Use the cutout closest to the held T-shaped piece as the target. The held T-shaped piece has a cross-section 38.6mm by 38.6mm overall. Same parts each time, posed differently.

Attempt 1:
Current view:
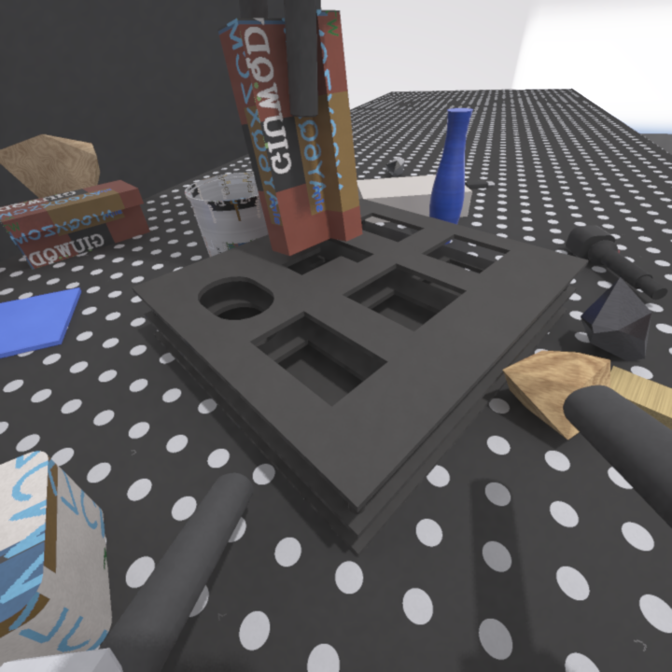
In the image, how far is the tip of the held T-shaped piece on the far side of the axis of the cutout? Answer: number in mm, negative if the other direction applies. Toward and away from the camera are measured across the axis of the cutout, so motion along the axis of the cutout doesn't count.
5.0

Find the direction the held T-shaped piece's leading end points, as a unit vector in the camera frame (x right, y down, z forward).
[0.14, 0.83, 0.54]

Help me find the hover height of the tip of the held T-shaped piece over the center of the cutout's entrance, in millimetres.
6.8

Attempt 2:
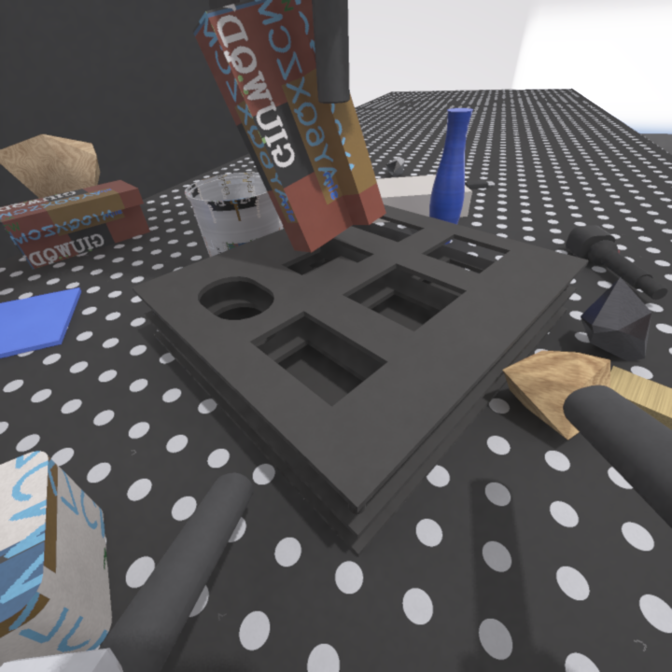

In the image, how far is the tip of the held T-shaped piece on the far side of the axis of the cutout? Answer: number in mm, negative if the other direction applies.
-4.5

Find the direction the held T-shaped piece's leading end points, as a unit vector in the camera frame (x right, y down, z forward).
[0.36, 0.78, 0.51]

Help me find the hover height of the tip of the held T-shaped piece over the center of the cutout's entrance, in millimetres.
14.7

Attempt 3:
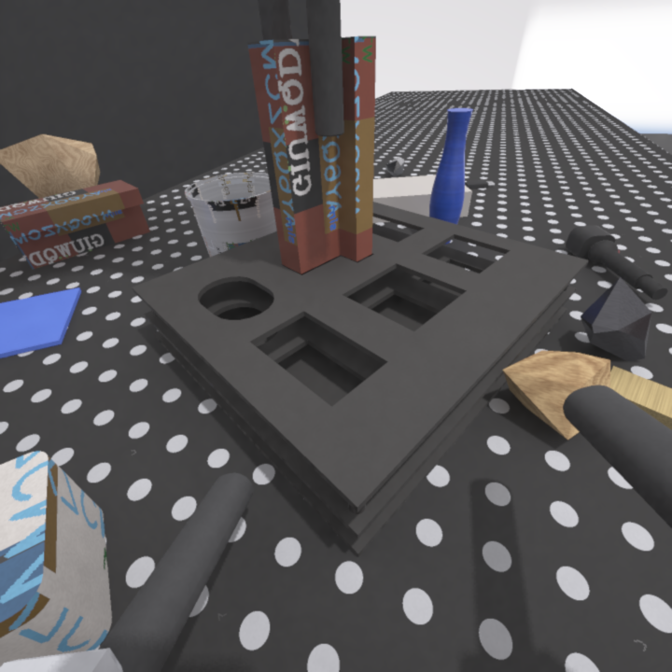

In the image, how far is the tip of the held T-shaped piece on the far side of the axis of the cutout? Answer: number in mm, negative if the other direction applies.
0.1

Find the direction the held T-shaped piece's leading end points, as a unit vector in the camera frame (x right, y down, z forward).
[0.05, 0.79, 0.62]

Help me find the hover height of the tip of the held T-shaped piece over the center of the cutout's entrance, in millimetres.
0.2

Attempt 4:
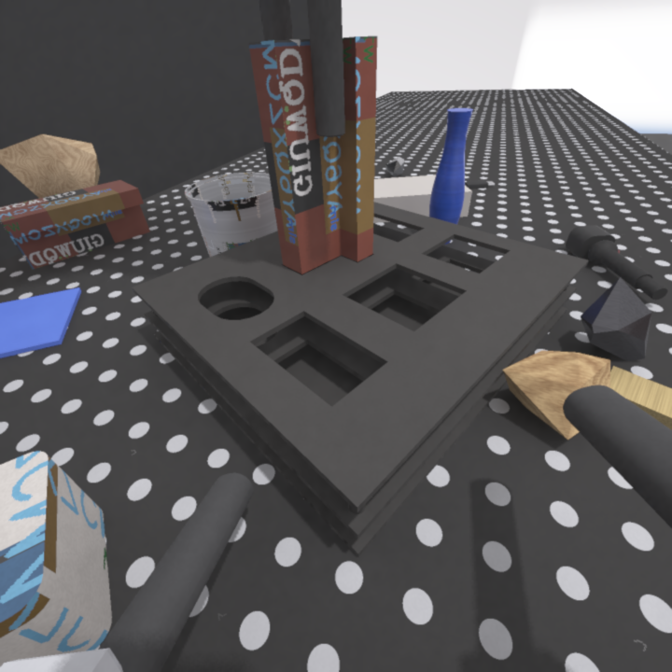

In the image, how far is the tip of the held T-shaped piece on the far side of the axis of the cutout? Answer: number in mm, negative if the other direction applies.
0.0

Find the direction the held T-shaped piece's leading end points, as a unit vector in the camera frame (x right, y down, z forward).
[0.05, 0.78, 0.62]

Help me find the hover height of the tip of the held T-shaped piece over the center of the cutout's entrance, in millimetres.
0.1

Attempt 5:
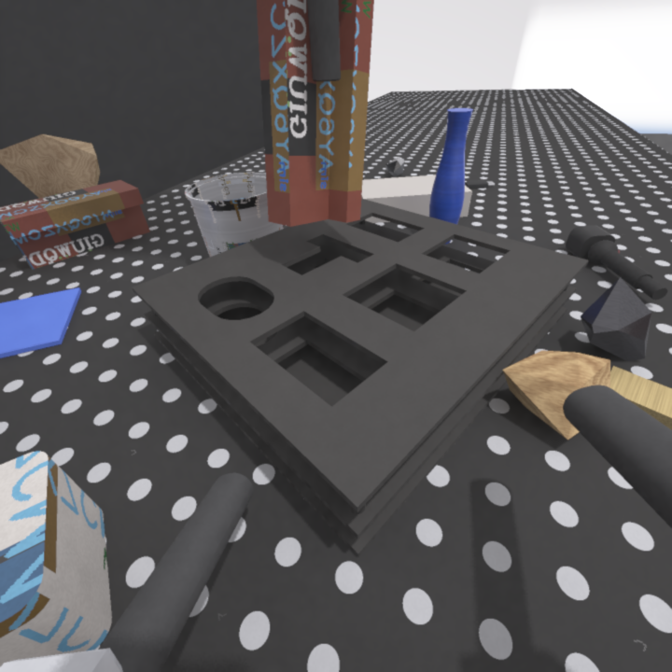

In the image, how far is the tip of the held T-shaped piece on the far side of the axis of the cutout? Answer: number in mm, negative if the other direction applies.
6.7

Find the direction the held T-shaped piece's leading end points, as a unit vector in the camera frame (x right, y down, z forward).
[-0.03, 0.88, 0.47]

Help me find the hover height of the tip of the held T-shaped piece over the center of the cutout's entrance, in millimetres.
17.8
